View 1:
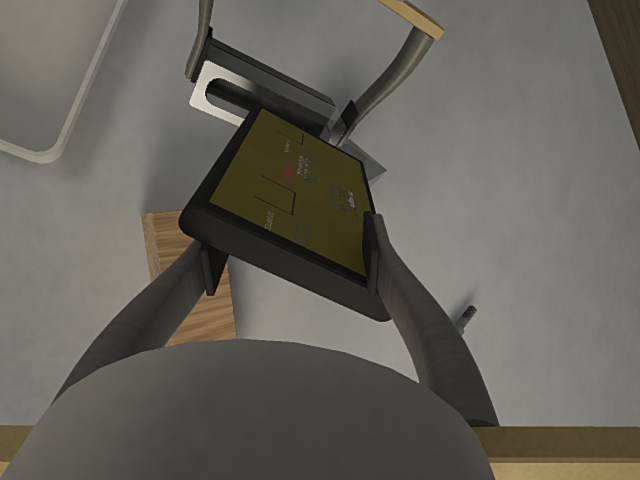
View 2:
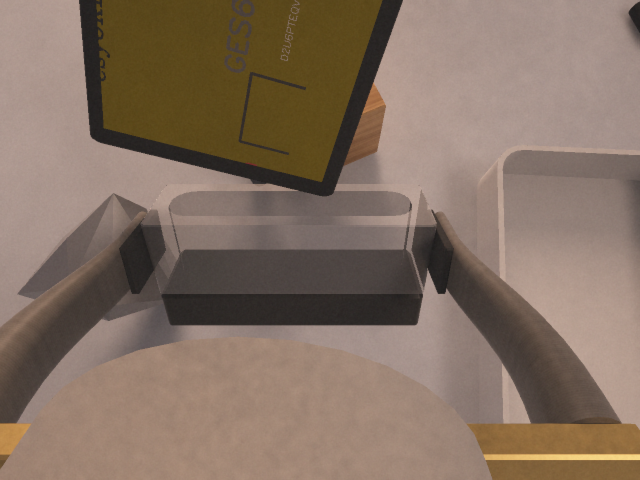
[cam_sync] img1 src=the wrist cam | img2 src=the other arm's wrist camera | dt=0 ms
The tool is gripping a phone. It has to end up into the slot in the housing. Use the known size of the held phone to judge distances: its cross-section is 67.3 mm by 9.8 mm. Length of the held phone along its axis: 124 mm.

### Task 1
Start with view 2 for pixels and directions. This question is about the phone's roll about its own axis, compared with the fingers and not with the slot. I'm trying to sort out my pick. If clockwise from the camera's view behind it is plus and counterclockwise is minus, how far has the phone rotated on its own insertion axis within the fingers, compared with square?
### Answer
29.3°
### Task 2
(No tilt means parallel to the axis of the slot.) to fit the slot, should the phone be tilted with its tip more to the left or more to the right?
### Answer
right
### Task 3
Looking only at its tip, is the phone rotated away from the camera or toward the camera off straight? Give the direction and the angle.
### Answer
Away from the camera, 8.0°
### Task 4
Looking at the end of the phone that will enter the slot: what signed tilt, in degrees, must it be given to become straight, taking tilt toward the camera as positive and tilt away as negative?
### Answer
8.0°
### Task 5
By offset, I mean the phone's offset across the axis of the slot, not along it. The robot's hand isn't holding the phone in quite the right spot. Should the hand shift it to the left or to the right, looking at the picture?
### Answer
It should shift it to the right.
